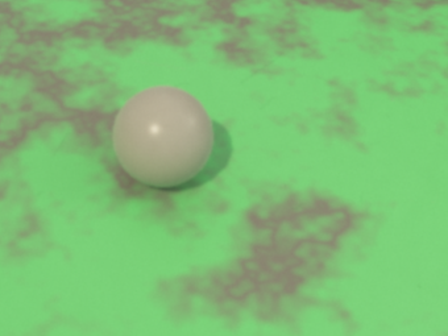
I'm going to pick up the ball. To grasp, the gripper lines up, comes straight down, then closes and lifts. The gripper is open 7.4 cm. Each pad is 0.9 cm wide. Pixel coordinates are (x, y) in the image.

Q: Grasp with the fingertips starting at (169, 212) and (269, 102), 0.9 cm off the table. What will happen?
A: A finger catches its edge, and pushes it aside.
